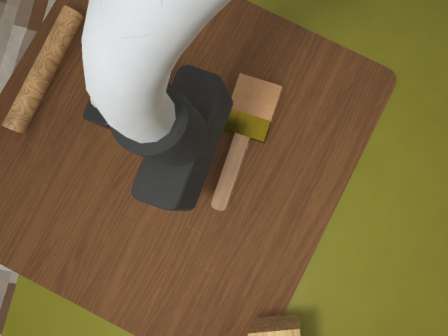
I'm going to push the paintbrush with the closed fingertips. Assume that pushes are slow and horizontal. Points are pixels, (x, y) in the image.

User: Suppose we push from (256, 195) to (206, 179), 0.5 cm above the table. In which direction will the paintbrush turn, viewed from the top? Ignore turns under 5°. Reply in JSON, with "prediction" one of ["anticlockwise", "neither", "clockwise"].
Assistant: {"prediction": "clockwise"}
